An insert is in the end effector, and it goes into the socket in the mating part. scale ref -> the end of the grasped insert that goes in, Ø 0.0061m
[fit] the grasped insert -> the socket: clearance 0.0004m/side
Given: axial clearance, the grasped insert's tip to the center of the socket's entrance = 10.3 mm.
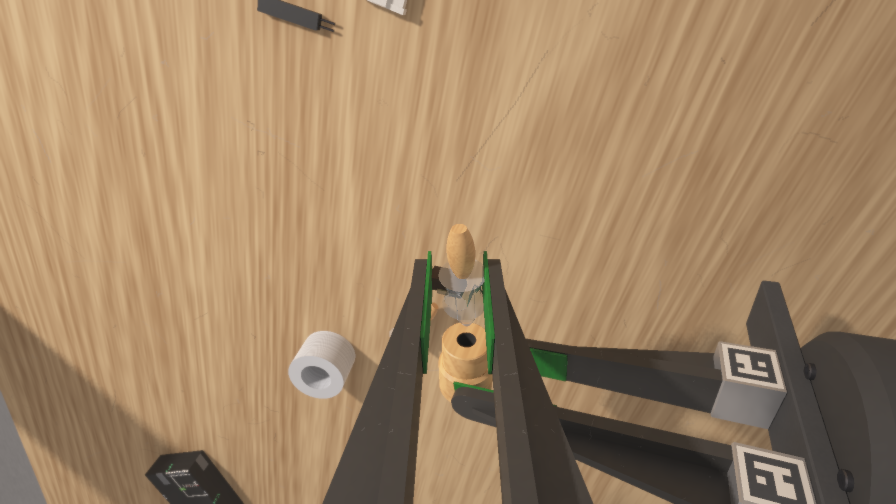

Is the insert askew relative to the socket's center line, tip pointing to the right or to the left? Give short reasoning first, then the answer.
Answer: Tip at (466, 322)
30 mm back along its center line: (461, 256)
If it were straight, that would be at (468, 251)
The difference has a component of 6.7 px to the left
At about 3.44 px/mm, that's 6.7 / 3.44 = 1.9 mm
Its rear end leans asin(1.9 / 30) = 4° that way, so its tip points to the right
Answer: Right
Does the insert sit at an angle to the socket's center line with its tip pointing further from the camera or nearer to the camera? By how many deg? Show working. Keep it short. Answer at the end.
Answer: If it were straight, the insert would be seen about 43° from end-on
It's seen about 39° from end-on
Its rear end leans 43 - 39 = 4° nearer to the camera, so its tip points further from the camera
Answer: 4 deg further
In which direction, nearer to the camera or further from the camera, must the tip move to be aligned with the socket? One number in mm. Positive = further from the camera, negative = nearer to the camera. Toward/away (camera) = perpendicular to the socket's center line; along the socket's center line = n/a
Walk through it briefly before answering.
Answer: Tip at (466, 322), socket at (466, 339)
Gap along the axis ≈ 10.3 mm
Pushed straight in, it lands at (466, 342)
Its miss has a component of 3.2 px nearer to the camera
Scale that way ≈ 2.21 px/mm
Offset = 3.2 / 2.21 = 1.4 mm
Answer: 1.4
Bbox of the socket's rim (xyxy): [456, 332, 476, 347]
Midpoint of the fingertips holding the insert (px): (457, 268)
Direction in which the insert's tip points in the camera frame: [0.08, 0.75, 0.66]
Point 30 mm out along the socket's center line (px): (467, 275)
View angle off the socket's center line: 41 deg
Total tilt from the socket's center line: 5 deg
